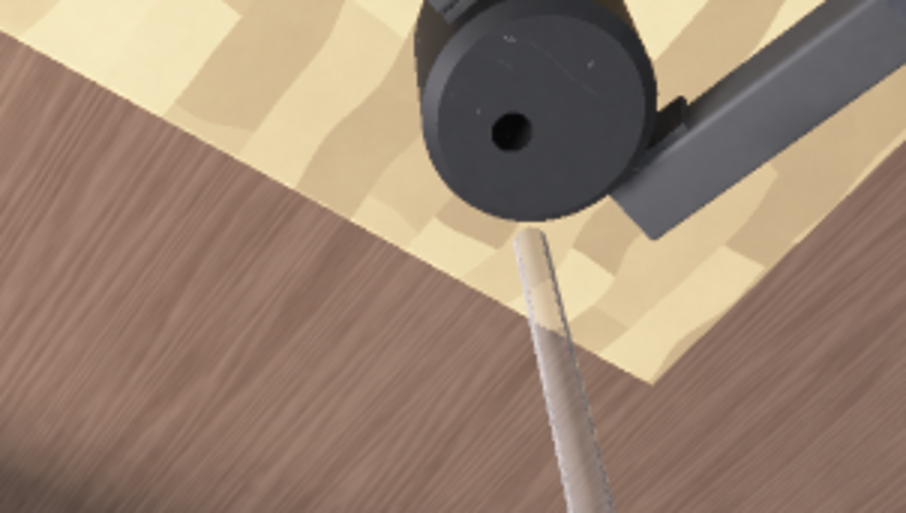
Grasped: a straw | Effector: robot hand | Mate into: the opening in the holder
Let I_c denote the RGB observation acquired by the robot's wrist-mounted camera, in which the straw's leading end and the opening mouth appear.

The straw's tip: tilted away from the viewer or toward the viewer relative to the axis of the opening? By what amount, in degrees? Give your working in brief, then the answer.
If it were straight, the straw would be seen about 28° from end-on
It's seen about 25° from end-on
Its rear end leans 28 - 25 = 3° toward the viewer, so its tip points away from the viewer
Answer: 3° away

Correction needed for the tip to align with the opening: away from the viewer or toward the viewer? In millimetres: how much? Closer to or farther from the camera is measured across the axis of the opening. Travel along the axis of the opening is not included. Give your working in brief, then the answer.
Tip at (530, 242), opening at (512, 132)
Gap along the axis ≈ 28.8 mm
Pushed straight in, it lands at (511, 153)
Its miss has a component of 20.3 px away from the viewer
Scale that way ≈ 6.26 px/mm
Offset = 20.3 / 6.26 = 3.2 mm
Answer: 3.2 mm toward

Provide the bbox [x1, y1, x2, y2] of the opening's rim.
[491, 112, 532, 152]

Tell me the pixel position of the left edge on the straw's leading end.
(513, 246)

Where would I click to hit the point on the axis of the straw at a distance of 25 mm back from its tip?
(550, 329)

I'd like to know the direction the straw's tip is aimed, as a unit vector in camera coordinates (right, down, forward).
[-0.01, -0.60, 0.80]
